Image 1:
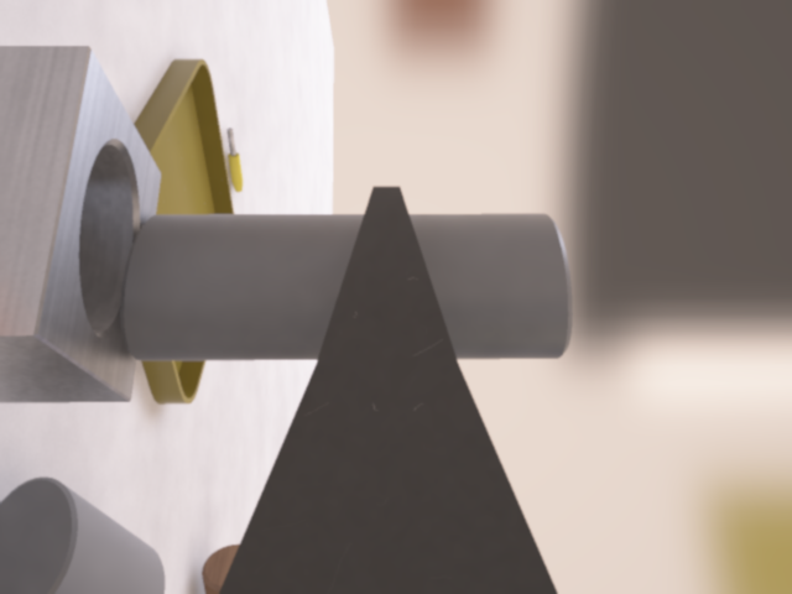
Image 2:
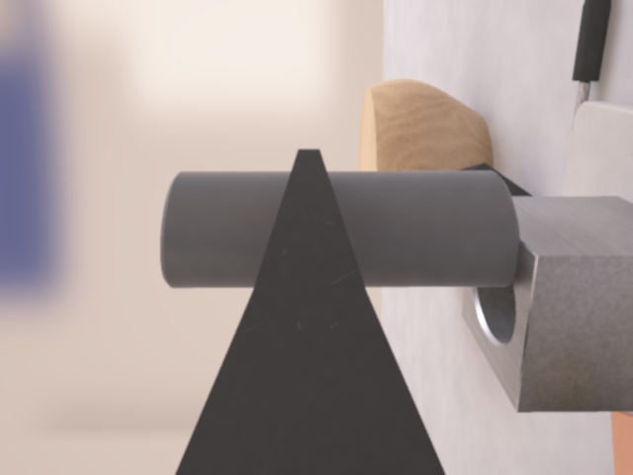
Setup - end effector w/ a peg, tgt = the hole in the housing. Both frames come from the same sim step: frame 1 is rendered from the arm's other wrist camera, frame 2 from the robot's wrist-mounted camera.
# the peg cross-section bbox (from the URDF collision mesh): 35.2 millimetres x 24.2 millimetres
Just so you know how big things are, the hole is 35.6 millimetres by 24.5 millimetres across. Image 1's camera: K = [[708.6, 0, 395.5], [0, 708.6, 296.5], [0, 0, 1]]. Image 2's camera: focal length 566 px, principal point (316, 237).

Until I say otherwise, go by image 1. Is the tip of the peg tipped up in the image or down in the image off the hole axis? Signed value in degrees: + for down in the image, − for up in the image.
0.0
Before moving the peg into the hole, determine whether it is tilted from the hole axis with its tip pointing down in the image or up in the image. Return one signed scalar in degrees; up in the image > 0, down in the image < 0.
0.0
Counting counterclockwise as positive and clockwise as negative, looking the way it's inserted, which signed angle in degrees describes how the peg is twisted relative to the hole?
-24.8°
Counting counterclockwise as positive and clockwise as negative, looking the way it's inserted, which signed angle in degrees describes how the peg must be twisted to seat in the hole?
24.8°
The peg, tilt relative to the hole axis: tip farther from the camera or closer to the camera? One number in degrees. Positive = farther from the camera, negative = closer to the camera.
0.0
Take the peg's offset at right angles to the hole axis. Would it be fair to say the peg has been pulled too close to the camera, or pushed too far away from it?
pushed
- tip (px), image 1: (146, 285)
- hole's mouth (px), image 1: (112, 236)
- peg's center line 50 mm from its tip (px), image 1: (391, 284)
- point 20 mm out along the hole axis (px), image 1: (224, 236)
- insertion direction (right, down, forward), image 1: [-1.00, 0.00, -0.01]
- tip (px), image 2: (499, 226)
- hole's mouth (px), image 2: (491, 292)
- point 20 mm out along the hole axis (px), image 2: (417, 292)
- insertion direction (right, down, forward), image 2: [1.00, 0.00, 0.01]
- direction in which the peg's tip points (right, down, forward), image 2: [1.00, 0.00, 0.01]
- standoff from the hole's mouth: 0 mm
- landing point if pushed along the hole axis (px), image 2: (500, 226)
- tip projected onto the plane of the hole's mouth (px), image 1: (145, 285)
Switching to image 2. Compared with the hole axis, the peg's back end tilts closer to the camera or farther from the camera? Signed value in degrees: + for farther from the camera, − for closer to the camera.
0.0
